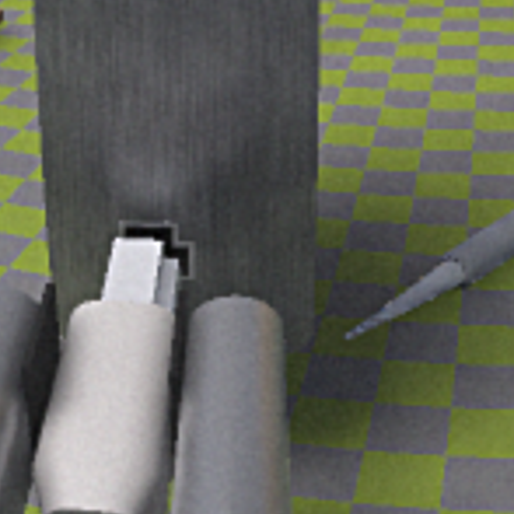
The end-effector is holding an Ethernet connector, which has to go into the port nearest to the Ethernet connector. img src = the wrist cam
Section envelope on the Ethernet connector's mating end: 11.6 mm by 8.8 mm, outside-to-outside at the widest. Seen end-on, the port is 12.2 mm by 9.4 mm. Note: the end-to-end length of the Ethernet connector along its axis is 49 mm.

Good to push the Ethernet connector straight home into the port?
Not yet. Tilt the Ethernet connector's rear end 8.4° nearer to the camera, pivoting on its tip. Shift the Ethernet connector 1 mm to the right and 2 mm further from the camera. Then guide it straight in.
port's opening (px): (150, 259)
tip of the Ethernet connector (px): (140, 268)
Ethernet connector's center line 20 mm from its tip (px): (123, 363)
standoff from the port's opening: 5 mm
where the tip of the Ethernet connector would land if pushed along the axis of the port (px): (144, 249)
